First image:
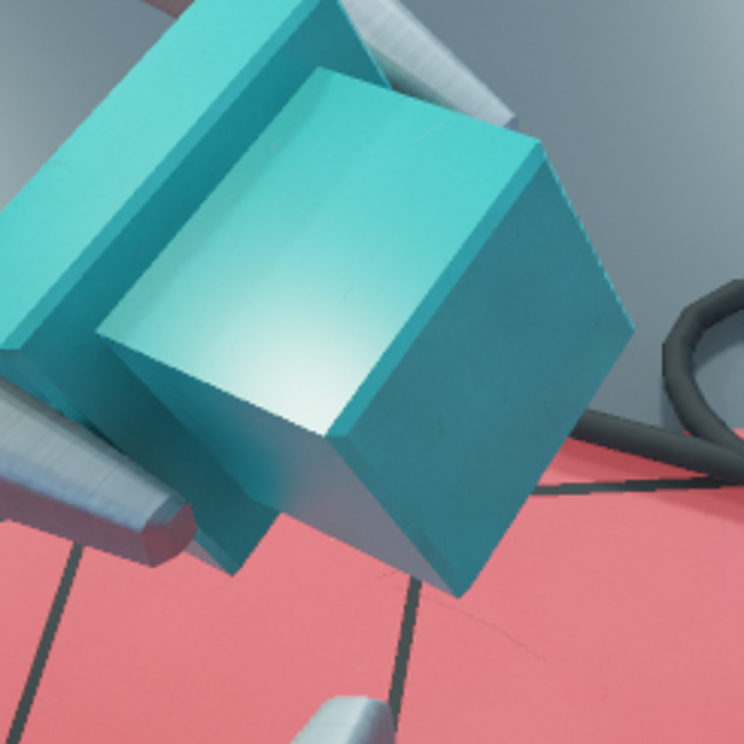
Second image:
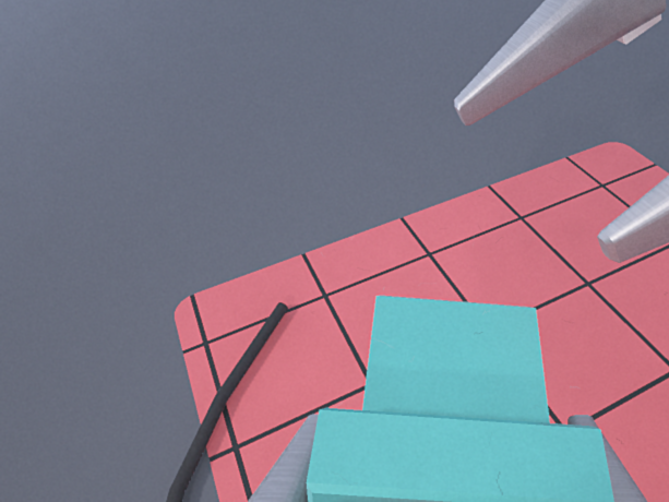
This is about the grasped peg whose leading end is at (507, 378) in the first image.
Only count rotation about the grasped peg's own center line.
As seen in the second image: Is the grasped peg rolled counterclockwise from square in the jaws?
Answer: no
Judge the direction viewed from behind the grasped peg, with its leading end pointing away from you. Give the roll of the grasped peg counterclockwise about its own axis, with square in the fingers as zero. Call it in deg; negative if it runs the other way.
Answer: -7.7
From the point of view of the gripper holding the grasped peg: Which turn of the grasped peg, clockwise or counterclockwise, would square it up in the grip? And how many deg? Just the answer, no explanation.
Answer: 7.7 deg counterclockwise
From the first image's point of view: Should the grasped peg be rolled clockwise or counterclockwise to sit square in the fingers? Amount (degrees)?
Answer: 7.7 deg clockwise
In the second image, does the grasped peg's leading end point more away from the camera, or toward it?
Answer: away
